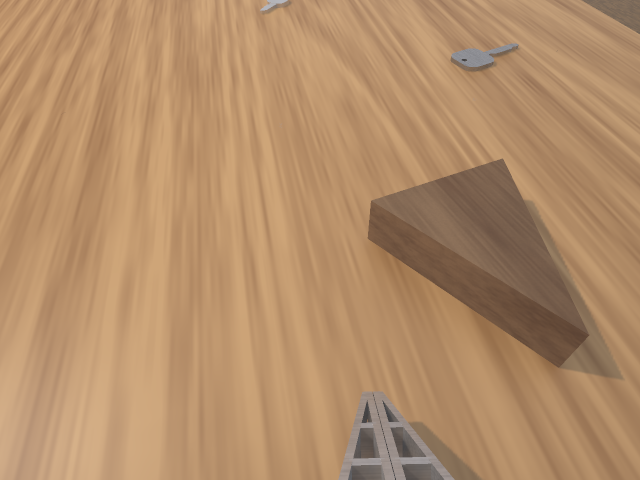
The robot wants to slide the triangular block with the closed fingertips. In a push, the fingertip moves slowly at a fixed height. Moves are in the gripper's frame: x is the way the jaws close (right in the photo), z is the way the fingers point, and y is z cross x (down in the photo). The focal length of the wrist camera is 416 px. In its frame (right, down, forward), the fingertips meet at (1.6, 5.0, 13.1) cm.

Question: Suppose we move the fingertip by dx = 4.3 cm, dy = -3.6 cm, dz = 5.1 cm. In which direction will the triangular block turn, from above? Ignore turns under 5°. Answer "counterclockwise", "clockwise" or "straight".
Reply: straight

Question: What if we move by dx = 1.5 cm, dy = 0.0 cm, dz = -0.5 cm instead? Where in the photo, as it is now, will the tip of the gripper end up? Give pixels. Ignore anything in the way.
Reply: (423, 407)

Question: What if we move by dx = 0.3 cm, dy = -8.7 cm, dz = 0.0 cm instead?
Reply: (384, 108)
